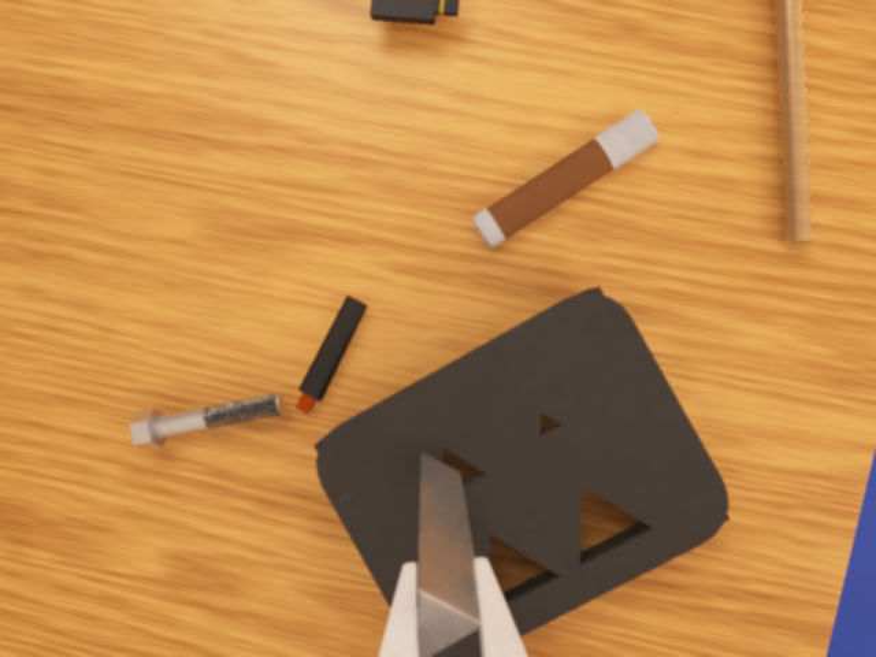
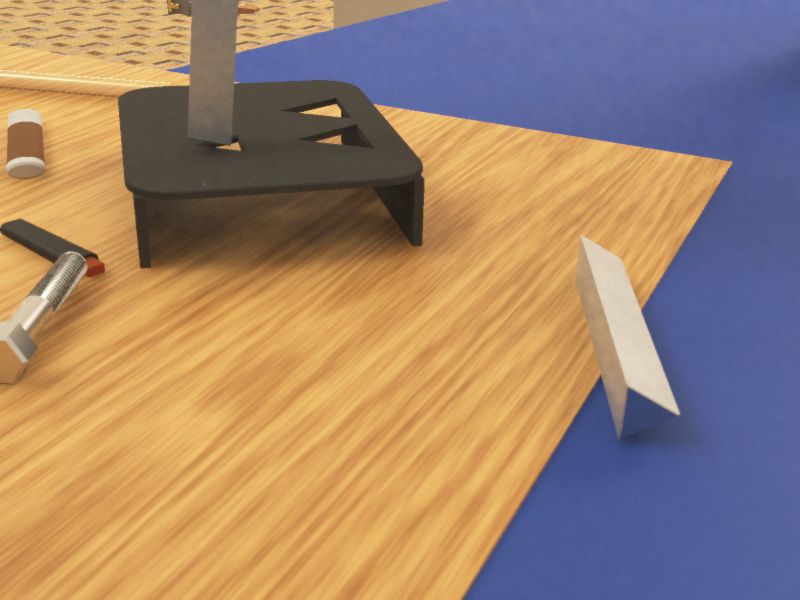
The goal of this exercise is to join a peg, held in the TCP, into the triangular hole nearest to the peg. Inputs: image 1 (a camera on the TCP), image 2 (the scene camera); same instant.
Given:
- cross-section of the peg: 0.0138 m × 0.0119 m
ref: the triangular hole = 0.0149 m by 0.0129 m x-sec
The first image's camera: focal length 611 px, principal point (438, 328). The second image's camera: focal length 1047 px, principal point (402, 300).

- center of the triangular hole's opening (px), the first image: (456, 473)
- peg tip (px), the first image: (434, 472)
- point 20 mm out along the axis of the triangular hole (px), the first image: (453, 493)
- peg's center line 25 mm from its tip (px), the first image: (435, 504)
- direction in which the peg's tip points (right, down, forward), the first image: [-0.02, -0.10, 0.99]
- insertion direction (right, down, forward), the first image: [0.07, -0.04, 1.00]
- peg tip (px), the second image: (214, 139)
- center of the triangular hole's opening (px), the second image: (226, 143)
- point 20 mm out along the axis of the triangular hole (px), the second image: (223, 78)
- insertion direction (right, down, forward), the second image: [-0.03, 0.90, 0.44]
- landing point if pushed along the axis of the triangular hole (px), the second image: (215, 149)
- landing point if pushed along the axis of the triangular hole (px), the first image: (435, 470)

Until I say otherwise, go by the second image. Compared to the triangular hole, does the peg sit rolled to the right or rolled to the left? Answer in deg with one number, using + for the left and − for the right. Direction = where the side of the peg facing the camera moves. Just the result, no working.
-1

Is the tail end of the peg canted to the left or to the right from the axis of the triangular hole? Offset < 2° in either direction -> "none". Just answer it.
right

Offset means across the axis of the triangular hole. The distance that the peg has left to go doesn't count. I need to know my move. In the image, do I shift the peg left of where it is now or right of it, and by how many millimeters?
Right of it, 3.5 mm

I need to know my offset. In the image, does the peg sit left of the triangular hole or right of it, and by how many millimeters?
Left of it, 3.5 mm

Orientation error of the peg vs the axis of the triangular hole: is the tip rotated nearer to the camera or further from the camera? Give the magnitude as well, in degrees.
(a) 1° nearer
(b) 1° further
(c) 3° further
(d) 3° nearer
d

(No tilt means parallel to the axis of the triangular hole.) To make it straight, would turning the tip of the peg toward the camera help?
No

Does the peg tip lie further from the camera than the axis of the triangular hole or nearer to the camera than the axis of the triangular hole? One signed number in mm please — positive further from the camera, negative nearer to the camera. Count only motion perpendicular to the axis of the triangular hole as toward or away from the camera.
-5.6
